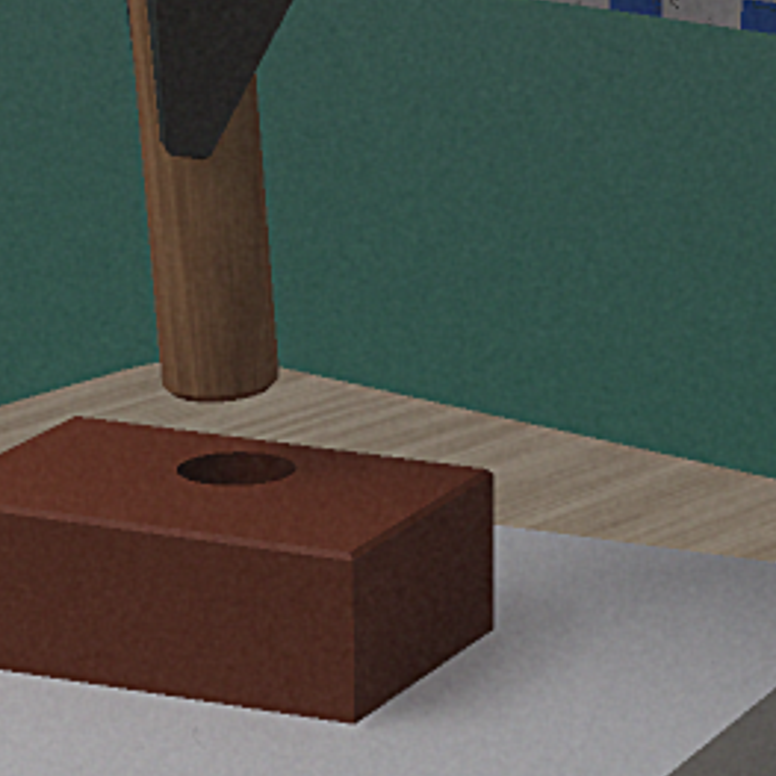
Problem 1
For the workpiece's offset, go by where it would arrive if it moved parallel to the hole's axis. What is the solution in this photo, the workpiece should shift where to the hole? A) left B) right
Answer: B
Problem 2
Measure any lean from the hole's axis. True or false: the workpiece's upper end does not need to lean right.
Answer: false
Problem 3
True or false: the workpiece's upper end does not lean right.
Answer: true
